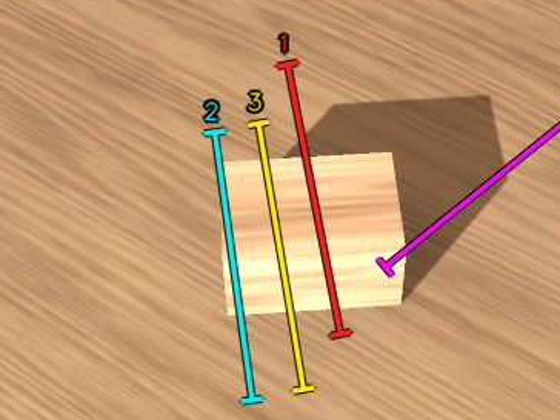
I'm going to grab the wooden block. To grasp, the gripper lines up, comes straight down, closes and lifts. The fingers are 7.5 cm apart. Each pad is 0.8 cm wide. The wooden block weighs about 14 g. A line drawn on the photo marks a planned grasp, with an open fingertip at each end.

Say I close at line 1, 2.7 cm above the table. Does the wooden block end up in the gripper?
No.
